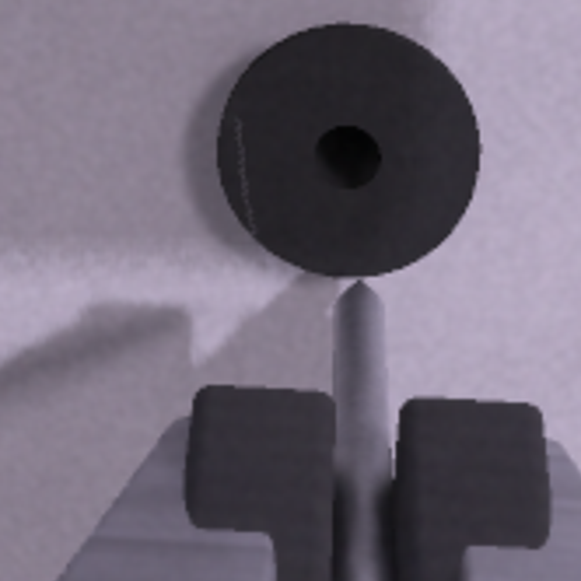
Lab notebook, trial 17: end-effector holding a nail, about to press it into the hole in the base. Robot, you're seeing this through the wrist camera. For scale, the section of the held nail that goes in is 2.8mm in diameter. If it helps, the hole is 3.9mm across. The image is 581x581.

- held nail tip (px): [359, 283]
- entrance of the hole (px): [346, 157]
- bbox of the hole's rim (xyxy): [313, 125, 380, 189]
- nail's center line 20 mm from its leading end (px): [361, 434]
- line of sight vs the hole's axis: 21°
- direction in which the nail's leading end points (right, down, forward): [0.05, -0.41, 0.91]
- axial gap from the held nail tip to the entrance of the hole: 4 mm
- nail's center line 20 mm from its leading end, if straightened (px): [327, 452]
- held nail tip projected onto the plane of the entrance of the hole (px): [364, 256]

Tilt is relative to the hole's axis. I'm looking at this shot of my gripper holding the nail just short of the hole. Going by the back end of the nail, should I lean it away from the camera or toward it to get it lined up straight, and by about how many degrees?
Away from the camera, 4°

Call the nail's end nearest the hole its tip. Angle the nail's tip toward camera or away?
toward

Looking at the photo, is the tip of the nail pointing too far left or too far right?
It's pointing too far left.

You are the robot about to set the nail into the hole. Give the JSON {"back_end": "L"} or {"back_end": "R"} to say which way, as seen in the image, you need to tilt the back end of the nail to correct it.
{"back_end": "L"}

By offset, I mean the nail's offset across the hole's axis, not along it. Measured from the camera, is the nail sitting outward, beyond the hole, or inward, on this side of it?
Outward

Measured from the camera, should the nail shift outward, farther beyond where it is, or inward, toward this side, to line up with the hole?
Inward

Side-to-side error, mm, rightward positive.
2 mm
